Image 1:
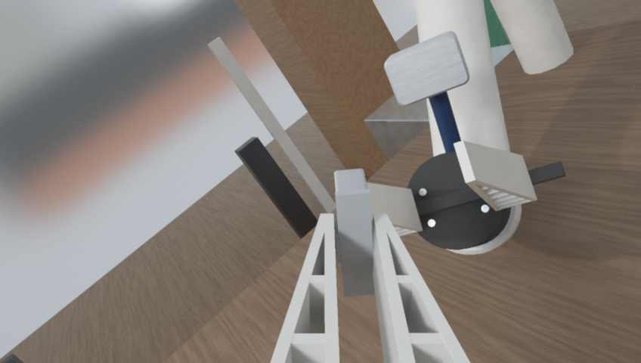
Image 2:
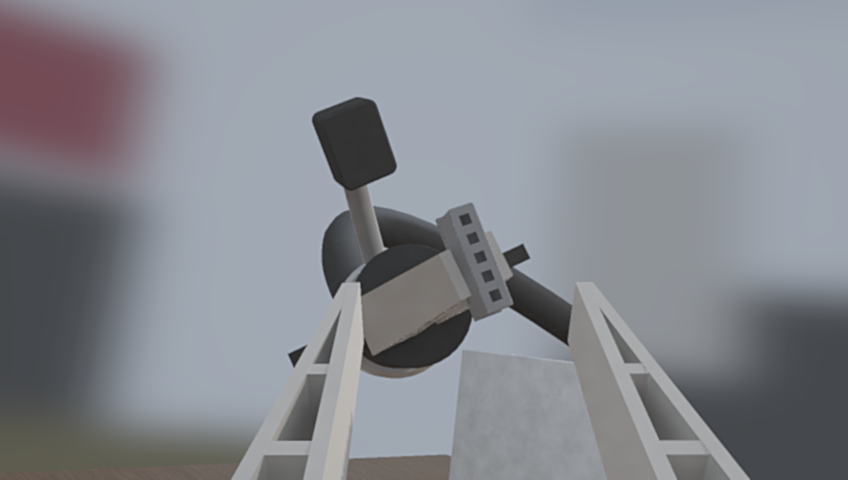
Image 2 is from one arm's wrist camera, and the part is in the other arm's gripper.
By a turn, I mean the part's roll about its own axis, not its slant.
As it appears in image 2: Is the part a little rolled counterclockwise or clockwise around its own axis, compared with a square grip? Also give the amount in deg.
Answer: clockwise, 5°
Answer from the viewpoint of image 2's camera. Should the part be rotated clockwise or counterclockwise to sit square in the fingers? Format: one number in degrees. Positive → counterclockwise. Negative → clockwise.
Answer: 5
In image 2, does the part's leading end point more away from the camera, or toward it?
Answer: toward
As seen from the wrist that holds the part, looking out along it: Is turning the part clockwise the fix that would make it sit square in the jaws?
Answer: yes
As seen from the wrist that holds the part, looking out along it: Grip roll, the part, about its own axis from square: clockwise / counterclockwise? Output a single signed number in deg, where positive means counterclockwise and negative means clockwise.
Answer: 5
